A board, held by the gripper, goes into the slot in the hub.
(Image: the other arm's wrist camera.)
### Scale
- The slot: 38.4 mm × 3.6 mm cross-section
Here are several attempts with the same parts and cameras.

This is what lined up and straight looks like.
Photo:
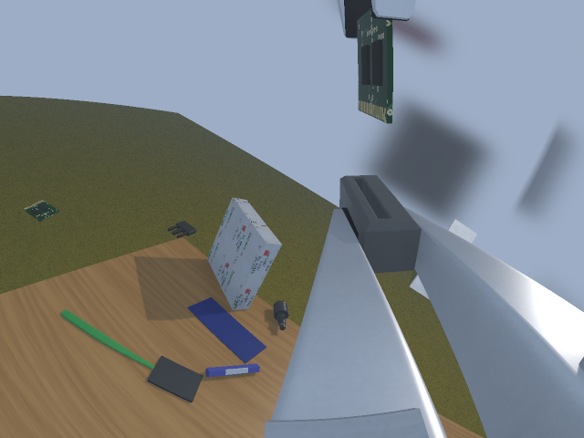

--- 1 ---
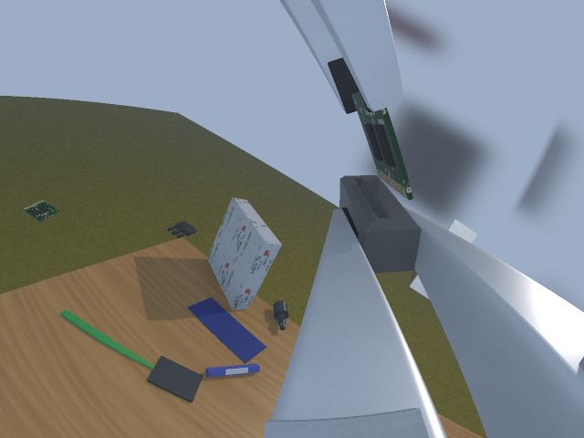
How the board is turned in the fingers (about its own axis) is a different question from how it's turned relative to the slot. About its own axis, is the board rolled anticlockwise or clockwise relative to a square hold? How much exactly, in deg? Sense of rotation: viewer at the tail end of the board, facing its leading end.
0.0 deg

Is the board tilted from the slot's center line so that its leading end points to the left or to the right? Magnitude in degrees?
Right, 19.9 deg

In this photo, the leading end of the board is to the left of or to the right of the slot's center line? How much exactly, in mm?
Right, 8.3 mm

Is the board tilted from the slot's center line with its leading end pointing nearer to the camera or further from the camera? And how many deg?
Nearer, 1.1 deg

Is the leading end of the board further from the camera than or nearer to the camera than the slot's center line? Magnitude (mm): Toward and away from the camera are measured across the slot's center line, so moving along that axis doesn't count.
Further, 3.5 mm

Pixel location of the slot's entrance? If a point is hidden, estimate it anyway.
[369, 194]

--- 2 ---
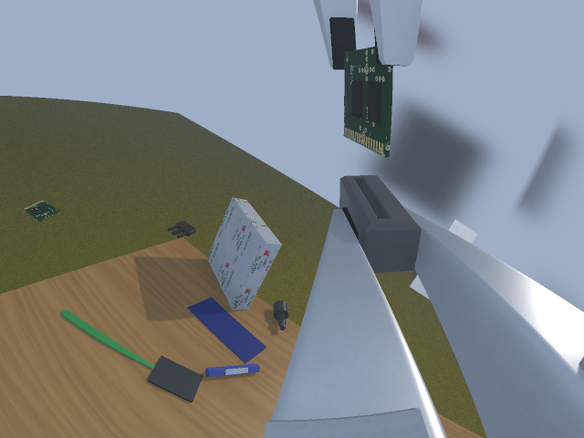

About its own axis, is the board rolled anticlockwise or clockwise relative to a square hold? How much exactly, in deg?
0.0 deg

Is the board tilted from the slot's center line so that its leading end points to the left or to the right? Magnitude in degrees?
Left, 0.8 deg

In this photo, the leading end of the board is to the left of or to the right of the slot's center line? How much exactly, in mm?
Left, 2.8 mm

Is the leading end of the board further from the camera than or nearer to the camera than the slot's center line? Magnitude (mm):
Further, 9.9 mm

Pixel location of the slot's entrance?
[369, 194]
